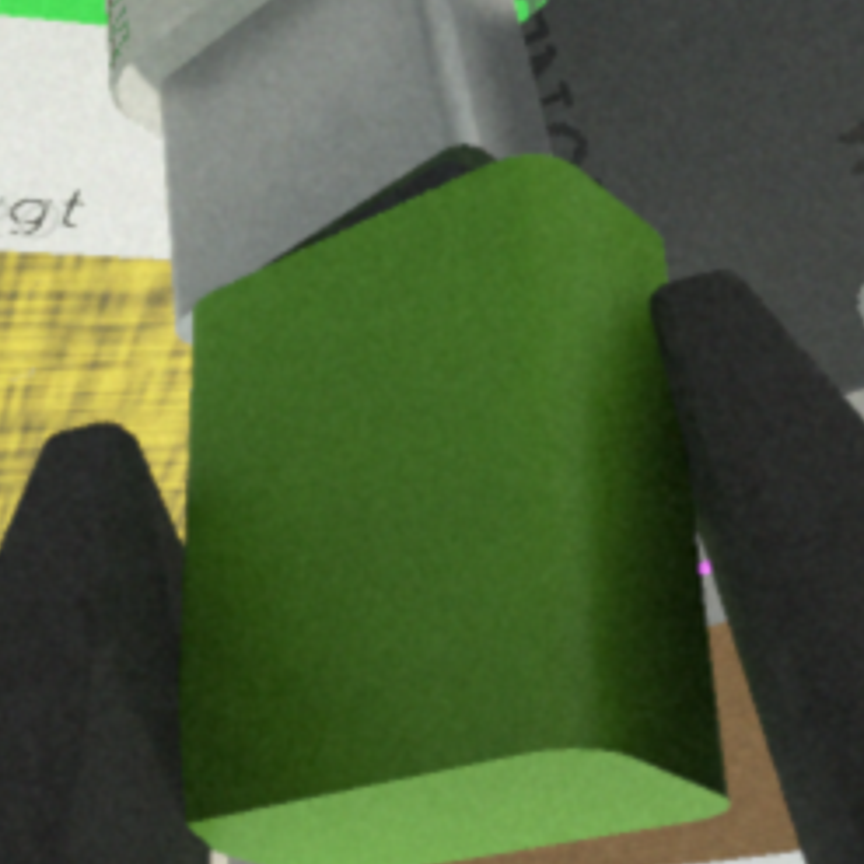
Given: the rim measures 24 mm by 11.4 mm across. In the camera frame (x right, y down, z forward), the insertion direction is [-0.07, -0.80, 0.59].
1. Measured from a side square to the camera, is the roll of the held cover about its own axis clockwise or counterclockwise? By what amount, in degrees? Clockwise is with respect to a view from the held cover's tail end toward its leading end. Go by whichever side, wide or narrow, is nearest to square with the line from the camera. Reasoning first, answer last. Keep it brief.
Across its leading end, its midline runs from (249, 350) to (617, 195)
Square to the camera, that would run from (193, 288) to (651, 270)
So it's rolled about 36° counterclockwise
So: 36° counterclockwise
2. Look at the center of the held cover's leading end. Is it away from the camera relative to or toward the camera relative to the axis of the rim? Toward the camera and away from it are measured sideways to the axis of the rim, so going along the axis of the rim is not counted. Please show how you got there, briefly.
Leading end at (418, 279), rim at (366, 278)
Gap along the axis ≈ 2.3 mm
Pushed straight on, it lands at (413, 250)
Its miss has a component of 19.7 px toward the camera
Scale that way ≈ 10.12 px/mm
Offset = 19.7 / 10.12 = 1.9 mm
So: Toward
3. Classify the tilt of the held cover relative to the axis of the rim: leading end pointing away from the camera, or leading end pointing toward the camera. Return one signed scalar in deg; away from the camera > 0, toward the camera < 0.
-6
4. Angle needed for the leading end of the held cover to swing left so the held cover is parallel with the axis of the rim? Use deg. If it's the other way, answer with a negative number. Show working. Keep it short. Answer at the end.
Leading end at (418, 279)
30 mm back along its center line: (436, 778)
If it were straight, that would be at (502, 753)
The difference has a component of 69.2 px left
At about 19.99 px/mm, that's 69.2 / 19.99 = 3.5 mm
Its tail end leans asin(3.5 / 30) = 7° that way, so its leading end points right
So: 7
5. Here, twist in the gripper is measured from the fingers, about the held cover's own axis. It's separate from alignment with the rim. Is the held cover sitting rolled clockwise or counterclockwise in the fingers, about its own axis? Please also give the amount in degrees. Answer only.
27° counterclockwise
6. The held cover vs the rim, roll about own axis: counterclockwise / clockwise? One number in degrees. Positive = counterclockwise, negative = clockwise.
-1
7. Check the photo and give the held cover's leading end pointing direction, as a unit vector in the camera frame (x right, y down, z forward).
[0.03, -0.87, 0.49]
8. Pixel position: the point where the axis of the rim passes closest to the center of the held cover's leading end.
(370, 307)
